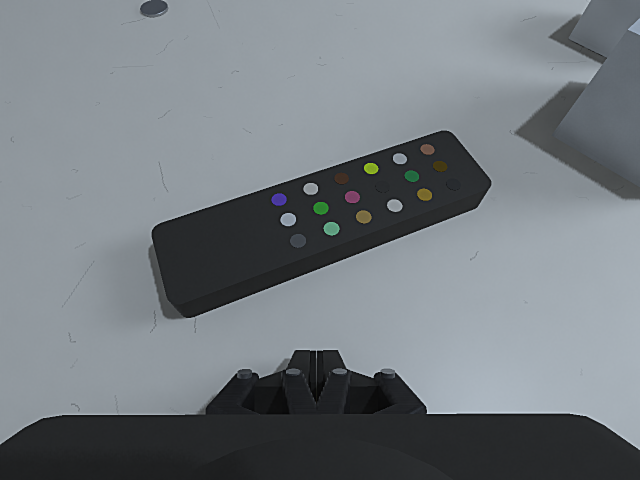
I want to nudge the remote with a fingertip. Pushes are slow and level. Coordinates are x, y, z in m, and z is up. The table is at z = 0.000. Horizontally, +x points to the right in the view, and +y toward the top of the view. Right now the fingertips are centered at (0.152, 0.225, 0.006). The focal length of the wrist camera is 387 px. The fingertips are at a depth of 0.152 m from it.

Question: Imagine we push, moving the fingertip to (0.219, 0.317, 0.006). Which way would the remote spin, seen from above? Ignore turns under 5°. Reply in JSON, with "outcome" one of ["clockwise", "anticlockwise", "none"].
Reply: {"outcome": "anticlockwise"}

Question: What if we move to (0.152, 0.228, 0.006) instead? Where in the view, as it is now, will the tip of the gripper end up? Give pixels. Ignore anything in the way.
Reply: (316, 368)
